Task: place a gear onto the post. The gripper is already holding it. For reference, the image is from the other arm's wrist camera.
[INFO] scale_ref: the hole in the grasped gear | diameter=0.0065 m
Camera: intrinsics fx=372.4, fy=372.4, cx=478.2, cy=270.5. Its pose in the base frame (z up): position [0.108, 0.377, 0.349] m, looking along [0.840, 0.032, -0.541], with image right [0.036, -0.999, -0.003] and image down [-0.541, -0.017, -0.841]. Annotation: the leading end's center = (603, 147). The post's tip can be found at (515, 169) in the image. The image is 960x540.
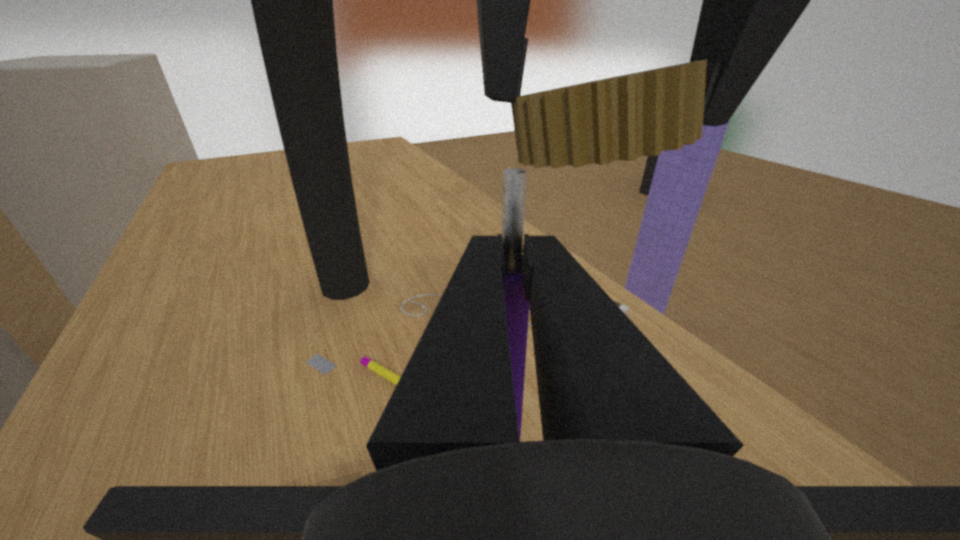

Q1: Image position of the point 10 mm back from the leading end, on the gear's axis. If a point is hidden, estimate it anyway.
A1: (601, 109)
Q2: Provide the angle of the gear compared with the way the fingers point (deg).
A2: 16
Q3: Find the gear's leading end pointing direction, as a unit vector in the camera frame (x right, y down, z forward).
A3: [0.18, 0.89, 0.41]
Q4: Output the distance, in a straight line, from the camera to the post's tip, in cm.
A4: 10.4 cm
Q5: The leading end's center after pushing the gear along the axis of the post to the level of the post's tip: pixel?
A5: (600, 163)
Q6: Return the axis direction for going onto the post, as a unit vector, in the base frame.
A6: [-0.13, 0.00, -0.99]
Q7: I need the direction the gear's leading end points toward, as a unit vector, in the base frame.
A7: [-0.13, -0.18, -0.97]
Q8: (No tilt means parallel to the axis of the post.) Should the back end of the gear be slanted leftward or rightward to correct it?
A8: It should be slanted rightward.
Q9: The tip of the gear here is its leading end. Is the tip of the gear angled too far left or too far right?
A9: Too far right
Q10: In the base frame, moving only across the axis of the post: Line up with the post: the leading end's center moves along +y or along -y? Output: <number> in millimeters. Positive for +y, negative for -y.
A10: 25.5
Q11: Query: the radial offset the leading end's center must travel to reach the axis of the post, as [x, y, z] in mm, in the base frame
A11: [-10.3, 25.5, 1.3]
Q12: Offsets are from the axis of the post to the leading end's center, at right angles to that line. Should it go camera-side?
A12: Yes.
